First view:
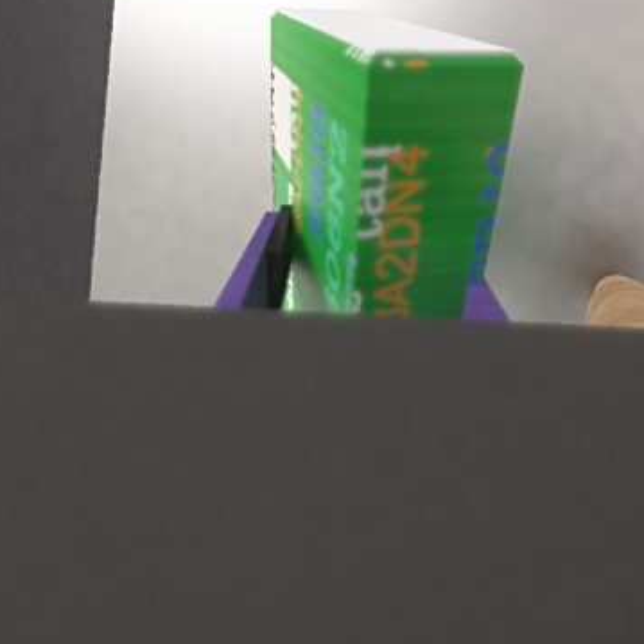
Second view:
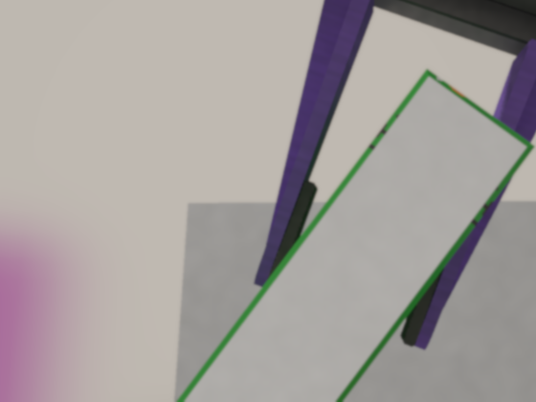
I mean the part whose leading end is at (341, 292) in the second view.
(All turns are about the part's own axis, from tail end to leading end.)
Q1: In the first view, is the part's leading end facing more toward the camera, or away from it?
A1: Away
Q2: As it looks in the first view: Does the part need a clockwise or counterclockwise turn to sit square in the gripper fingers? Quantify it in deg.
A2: Clockwise, 16.4 degrees
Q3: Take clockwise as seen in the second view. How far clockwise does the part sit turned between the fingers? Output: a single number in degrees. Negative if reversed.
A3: +16.4
